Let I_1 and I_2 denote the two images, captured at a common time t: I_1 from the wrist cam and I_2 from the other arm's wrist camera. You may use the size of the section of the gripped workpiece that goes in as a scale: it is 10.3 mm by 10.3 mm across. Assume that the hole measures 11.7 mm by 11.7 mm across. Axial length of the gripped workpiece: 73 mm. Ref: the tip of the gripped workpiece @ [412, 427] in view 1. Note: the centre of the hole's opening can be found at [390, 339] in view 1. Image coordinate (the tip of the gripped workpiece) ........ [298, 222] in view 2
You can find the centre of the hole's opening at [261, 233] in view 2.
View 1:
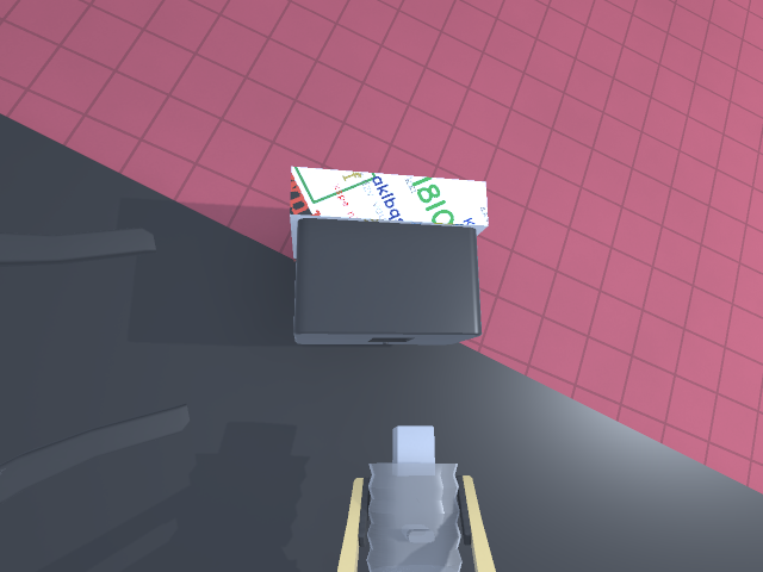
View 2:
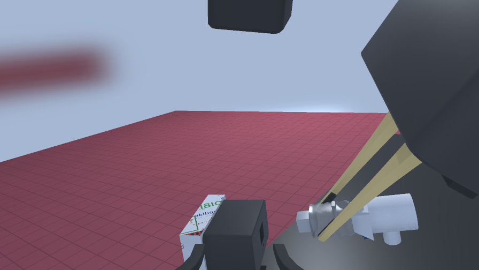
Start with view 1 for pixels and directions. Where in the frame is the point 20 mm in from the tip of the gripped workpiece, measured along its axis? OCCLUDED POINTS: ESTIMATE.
[413, 504]
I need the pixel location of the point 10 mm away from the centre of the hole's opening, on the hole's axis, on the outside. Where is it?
[391, 372]
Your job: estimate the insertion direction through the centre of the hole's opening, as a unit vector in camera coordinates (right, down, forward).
[-0.01, -0.98, 0.21]
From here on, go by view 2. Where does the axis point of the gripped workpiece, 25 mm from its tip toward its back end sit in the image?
[334, 218]
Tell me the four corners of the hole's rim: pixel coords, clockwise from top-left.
[262, 221], [264, 236], [261, 245], [259, 230]
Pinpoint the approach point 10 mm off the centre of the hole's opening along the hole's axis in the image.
[275, 233]
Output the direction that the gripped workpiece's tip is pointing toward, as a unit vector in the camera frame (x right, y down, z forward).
[-0.93, 0.18, 0.33]
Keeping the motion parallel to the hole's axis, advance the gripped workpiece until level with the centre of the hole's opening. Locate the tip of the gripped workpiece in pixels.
[262, 221]
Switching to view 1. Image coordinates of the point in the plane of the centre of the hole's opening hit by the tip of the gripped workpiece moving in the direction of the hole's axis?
[410, 337]
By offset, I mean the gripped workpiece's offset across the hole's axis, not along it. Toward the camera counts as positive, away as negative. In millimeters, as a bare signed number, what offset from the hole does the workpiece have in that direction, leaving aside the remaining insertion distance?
5.4
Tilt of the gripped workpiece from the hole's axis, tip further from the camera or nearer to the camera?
Further
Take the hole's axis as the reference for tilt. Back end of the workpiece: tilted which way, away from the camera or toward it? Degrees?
Toward the camera, 9°
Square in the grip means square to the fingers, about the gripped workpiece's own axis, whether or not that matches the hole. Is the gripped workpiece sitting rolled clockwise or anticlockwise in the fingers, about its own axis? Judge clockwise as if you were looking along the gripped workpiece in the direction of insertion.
Clockwise
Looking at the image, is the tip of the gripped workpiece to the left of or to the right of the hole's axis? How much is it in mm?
6.1 mm right
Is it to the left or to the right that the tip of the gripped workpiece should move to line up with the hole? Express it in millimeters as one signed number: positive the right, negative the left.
-6.1
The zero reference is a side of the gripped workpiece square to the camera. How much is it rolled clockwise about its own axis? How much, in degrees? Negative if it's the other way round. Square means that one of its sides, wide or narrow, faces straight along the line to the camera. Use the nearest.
10
